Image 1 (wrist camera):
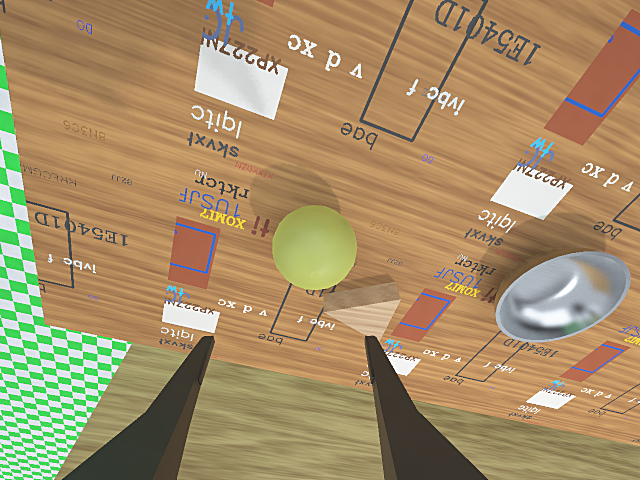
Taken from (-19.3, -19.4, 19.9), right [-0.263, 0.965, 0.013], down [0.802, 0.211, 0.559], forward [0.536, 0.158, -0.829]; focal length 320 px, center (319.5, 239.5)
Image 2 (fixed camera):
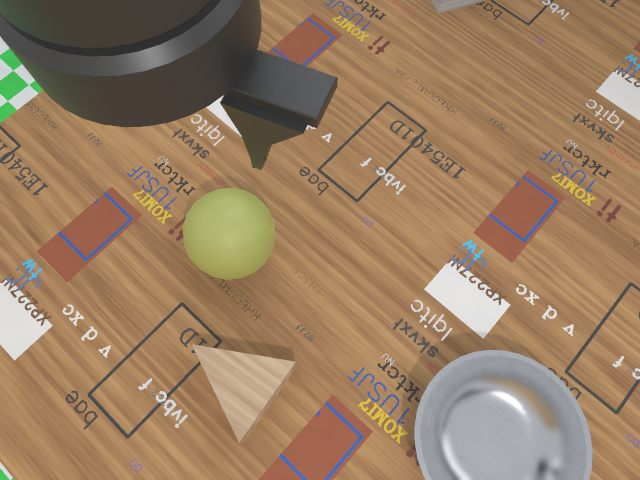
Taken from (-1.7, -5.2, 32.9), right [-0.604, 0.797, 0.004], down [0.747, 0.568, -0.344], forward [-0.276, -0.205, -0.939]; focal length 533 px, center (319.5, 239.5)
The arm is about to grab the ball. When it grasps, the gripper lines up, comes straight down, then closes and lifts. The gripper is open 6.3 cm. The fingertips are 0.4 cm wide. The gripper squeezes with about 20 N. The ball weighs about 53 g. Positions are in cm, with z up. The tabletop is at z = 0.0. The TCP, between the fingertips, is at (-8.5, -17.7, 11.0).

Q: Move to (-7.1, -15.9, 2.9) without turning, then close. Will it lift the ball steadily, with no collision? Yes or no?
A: Yes

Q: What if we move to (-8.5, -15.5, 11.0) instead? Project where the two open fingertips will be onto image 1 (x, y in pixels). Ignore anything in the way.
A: (267, 346) and (412, 346)

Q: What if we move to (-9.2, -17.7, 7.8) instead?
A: (232, 275) and (361, 275)

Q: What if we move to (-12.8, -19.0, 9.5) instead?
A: (200, 226) and (366, 227)

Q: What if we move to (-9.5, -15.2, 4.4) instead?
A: (287, 242) and (394, 242)

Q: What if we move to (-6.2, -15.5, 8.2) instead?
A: (265, 329) and (381, 329)

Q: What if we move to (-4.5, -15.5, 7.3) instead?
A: (262, 335) and (368, 335)

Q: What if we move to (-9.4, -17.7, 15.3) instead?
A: (178, 437) and (394, 436)

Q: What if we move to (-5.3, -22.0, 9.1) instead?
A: (131, 333) and (258, 333)
